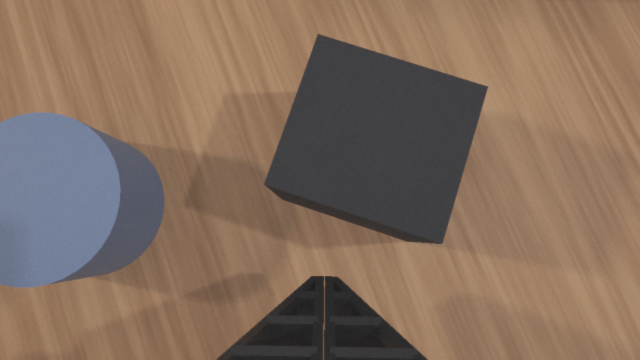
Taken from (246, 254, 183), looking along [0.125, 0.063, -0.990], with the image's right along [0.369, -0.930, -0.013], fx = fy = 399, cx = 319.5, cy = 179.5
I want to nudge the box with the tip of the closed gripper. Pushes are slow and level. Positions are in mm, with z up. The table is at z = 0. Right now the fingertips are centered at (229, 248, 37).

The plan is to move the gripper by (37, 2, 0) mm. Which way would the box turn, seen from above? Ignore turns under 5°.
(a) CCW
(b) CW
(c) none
c

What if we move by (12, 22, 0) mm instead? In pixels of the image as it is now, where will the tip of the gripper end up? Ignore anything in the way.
(278, 232)

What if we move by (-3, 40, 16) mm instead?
(206, 254)

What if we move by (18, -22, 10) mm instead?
(405, 265)

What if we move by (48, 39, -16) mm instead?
(281, 136)

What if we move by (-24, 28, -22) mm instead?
(239, 311)
